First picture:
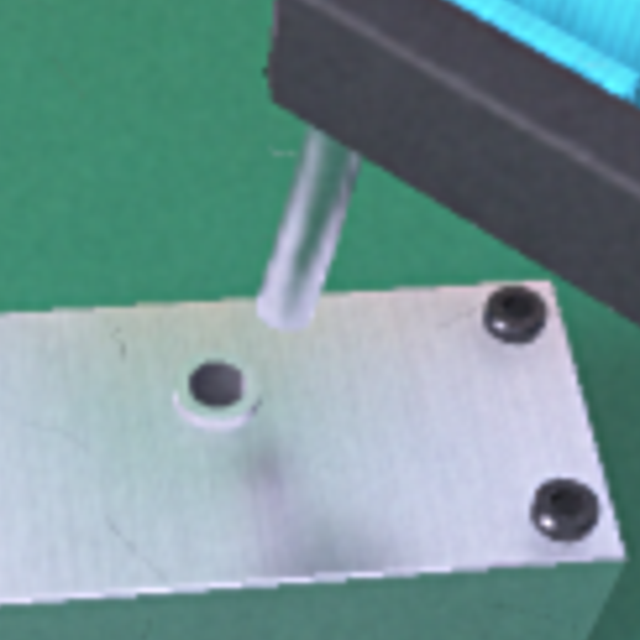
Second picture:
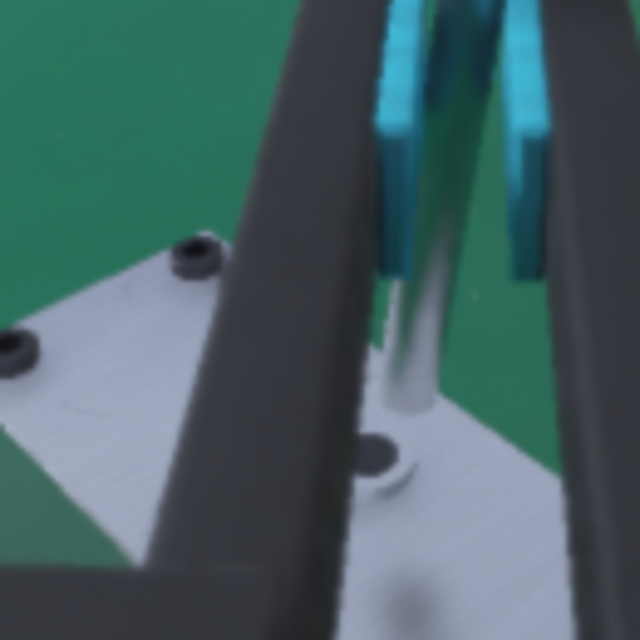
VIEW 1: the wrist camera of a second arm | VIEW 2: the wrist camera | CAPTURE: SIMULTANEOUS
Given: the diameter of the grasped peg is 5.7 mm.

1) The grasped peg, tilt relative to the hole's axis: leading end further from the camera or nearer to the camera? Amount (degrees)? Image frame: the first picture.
Nearer, 4°
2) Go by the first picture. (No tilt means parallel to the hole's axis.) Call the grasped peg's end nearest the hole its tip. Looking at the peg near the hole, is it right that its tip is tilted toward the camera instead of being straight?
Yes
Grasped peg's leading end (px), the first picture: [284, 309]
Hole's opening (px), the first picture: [217, 384]
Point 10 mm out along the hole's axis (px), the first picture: [222, 322]
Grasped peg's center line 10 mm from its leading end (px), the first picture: [307, 234]
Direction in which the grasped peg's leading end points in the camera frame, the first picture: [-0.16, 0.51, 0.84]
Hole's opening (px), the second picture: [369, 454]
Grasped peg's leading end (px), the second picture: [406, 393]
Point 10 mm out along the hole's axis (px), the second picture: [367, 375]
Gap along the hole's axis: 11.7 mm
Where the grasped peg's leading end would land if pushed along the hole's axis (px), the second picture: [407, 488]
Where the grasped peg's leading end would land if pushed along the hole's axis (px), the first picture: [274, 383]
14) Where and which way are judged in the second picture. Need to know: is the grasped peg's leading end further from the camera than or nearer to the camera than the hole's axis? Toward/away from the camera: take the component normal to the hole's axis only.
Nearer
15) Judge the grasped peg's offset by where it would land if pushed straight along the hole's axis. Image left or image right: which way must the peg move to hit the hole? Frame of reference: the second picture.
Image left
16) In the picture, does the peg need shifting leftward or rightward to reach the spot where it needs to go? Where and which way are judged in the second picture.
It needs shifting leftward.
